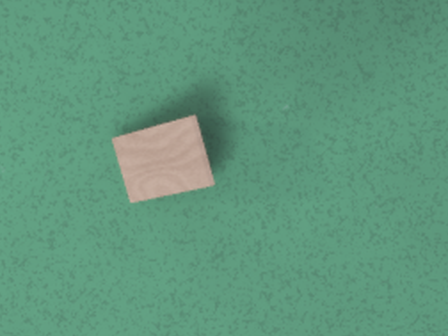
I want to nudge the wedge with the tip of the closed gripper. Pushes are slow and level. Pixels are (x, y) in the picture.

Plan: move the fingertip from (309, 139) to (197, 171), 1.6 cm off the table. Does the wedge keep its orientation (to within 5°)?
No.
